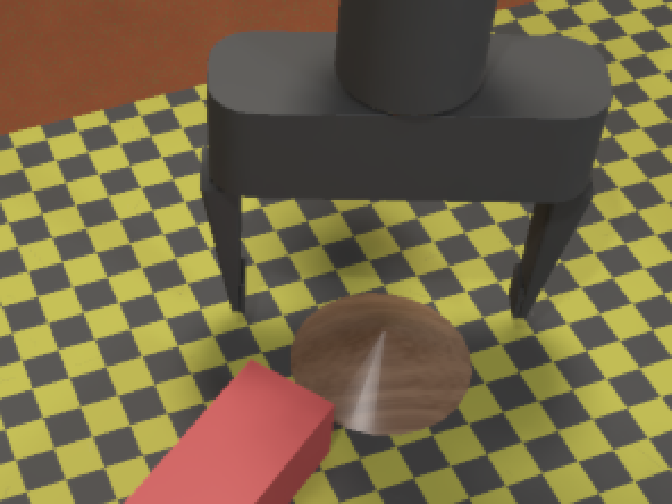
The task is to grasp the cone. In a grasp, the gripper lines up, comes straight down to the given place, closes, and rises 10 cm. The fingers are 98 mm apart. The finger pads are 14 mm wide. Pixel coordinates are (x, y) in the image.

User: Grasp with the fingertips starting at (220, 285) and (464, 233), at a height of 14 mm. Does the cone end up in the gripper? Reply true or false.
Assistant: false
